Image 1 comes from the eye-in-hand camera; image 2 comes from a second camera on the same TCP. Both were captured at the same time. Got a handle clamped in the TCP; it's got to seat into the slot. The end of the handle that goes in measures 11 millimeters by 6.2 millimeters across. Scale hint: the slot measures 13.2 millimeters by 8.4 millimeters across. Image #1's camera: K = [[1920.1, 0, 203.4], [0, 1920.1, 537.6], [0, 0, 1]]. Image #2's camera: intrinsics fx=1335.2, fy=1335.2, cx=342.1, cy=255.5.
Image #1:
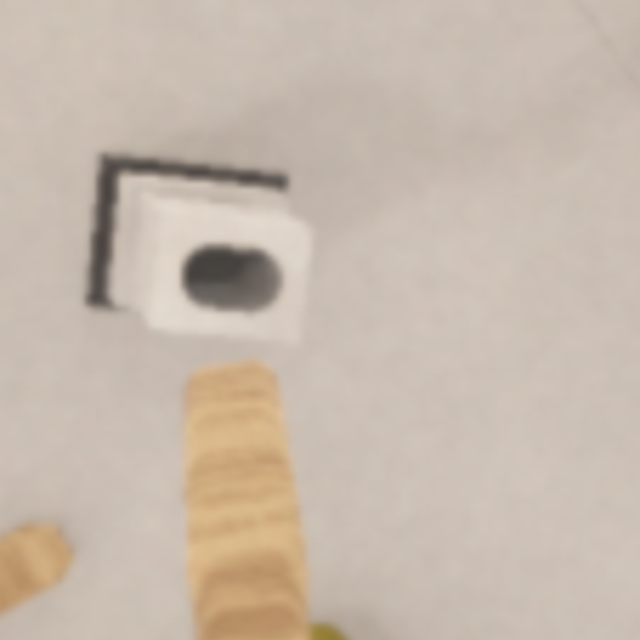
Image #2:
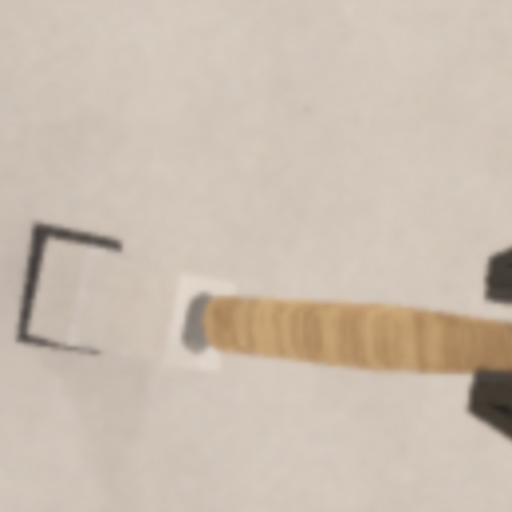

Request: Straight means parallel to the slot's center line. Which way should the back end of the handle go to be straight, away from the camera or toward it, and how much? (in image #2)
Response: Away from the camera, 8 degrees.
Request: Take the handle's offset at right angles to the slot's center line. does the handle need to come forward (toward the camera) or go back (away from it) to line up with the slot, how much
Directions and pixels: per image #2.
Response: back, 10.2 mm
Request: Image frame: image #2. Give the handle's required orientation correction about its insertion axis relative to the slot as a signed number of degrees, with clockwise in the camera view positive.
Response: 15°
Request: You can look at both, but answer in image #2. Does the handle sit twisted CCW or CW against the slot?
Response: It sits twisted 15° CCW.
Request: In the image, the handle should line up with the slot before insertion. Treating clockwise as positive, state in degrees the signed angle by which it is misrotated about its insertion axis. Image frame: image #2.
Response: -15°
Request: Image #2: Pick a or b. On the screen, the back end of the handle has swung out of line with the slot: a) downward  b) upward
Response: b
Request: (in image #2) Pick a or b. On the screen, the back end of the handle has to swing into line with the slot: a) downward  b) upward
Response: a
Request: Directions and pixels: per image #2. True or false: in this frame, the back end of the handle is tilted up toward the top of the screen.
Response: True
